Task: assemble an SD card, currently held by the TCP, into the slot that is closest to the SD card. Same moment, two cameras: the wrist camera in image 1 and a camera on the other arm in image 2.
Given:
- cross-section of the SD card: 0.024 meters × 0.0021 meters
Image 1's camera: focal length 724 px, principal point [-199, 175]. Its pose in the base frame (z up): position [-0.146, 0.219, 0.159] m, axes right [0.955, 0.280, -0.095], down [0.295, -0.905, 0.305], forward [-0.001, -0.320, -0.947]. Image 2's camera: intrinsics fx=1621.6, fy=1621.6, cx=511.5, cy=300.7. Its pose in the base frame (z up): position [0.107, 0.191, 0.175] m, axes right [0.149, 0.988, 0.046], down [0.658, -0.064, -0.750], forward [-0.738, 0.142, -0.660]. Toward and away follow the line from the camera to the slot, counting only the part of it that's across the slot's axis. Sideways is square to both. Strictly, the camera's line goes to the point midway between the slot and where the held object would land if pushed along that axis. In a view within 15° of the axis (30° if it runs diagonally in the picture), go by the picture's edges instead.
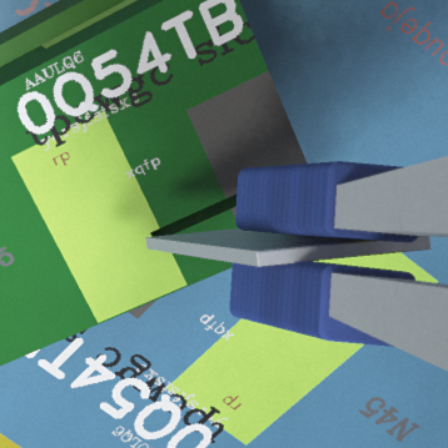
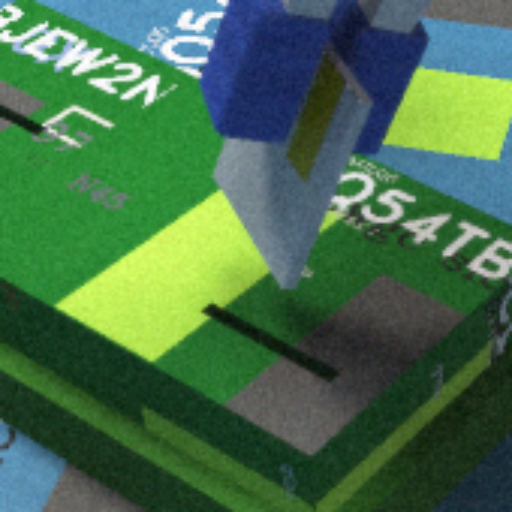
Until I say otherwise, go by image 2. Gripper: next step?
Swing the SD card's tail end 20° left, pivoting on its leading end. Turn it 24° counterclockwise, as seen from its tail end. Move the SD card 1.2 mm right and 6.4 mm toward the camera. Then push it straight in.

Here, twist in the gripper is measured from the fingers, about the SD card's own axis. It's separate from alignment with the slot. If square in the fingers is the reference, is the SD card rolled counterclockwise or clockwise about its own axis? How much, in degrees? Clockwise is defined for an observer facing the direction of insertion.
Counterclockwise, 11°

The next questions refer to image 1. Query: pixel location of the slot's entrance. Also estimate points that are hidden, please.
[211, 211]

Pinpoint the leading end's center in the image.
[211, 236]

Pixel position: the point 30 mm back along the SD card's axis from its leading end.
[333, 249]

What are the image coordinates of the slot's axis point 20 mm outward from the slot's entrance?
[262, 251]

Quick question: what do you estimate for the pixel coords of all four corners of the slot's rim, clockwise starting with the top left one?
[149, 232], [270, 178], [275, 189], [154, 242]

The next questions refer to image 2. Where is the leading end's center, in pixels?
[252, 231]

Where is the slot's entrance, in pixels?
[269, 341]

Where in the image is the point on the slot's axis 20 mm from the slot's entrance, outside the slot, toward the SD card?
[261, 232]

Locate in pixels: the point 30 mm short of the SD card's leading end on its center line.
[320, 56]

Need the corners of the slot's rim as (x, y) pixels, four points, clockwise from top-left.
[199, 311], [211, 302], [341, 372], [329, 382]

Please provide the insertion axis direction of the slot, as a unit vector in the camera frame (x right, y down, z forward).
[-0.05, 0.75, 0.66]

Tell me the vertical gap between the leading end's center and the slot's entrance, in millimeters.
15.2 mm

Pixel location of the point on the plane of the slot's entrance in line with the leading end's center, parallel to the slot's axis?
[258, 312]

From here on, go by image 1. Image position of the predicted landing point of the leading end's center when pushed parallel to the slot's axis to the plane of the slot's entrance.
[178, 207]
